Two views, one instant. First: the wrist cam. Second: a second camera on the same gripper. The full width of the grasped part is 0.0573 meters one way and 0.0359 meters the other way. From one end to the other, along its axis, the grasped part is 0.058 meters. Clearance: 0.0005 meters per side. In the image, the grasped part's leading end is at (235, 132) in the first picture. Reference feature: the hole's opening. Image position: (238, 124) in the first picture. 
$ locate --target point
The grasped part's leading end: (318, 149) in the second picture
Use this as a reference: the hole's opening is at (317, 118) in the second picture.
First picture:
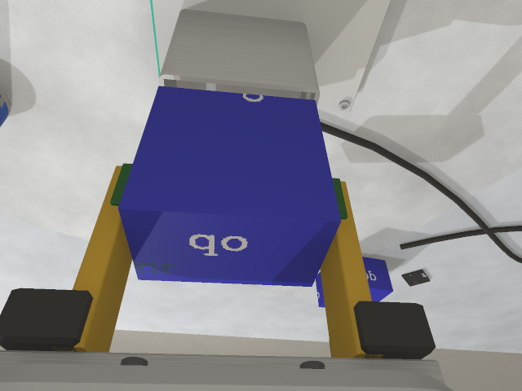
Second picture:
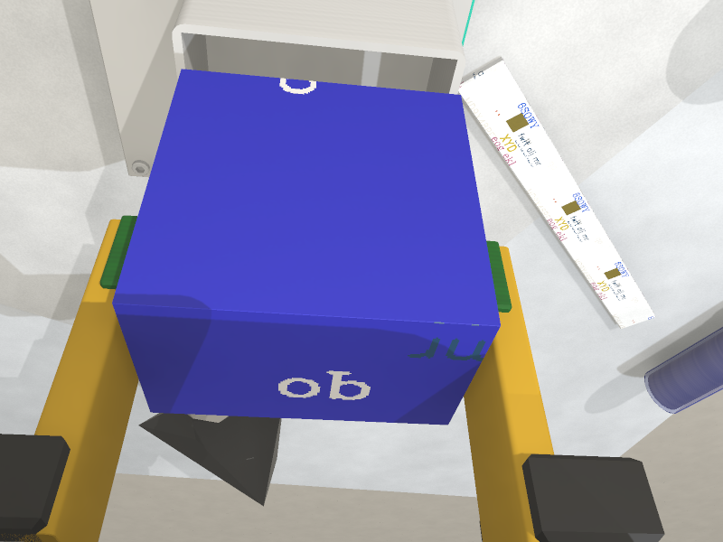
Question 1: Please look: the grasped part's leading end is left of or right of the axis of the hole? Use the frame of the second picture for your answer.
Right
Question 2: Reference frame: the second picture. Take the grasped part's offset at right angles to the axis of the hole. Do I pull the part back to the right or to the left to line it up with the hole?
left
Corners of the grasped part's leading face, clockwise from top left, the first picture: (158, 85), (315, 99), (297, 169), (166, 160)
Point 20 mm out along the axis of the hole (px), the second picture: (313, 175)
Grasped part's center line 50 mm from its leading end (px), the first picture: (230, 232)
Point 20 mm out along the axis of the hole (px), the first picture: (236, 157)
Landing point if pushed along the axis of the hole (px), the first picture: (236, 119)
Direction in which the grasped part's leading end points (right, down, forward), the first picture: [-0.02, -0.74, 0.67]
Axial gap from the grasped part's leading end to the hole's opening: 8.1 mm
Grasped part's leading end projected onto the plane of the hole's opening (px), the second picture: (320, 127)
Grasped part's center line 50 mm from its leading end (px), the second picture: (308, 336)
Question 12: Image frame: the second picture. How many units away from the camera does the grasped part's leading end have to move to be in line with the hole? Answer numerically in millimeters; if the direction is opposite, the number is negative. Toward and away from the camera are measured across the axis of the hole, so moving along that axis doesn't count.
-2.3
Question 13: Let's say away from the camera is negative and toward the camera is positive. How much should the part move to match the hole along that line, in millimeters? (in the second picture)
+2.3 mm
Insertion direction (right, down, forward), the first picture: [-0.01, -0.76, 0.65]
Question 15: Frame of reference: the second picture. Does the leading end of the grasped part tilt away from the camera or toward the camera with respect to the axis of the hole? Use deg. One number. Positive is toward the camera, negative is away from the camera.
+2
